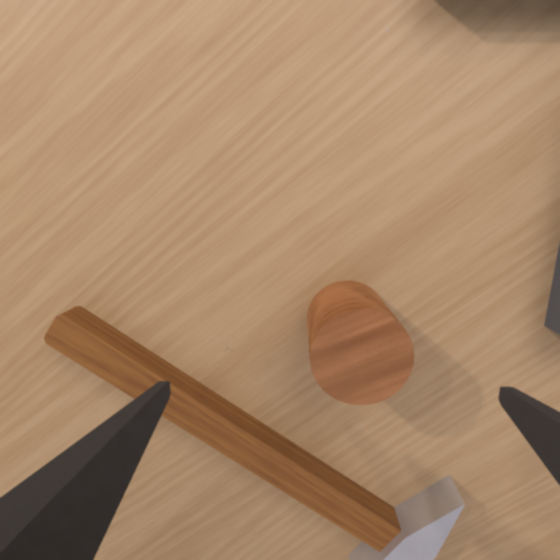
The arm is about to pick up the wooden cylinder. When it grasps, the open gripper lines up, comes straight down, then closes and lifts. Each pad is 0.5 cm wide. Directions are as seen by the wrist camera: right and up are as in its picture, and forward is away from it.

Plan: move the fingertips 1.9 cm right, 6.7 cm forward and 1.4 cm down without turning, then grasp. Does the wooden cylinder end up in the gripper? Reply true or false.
false

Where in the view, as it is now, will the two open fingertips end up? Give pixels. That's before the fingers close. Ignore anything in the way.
[251, 376] and [455, 379]
